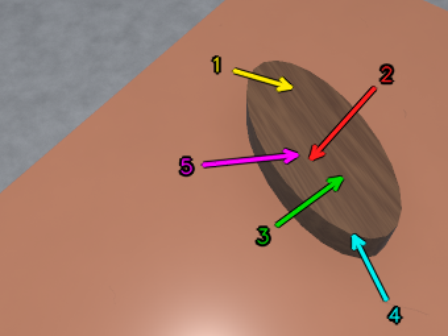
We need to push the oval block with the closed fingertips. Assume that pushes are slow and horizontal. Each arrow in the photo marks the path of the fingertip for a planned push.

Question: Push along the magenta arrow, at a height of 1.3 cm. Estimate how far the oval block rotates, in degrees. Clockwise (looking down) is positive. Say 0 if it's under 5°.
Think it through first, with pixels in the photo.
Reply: The push goes from [204, 164] to [295, 155].
In the photo, it goes mostly right.
The center of mass is at [315, 151].
The push's line passes through the center of mass.
Pushing right, through the center of mass, slides it with almost no turn.
Answer: 0
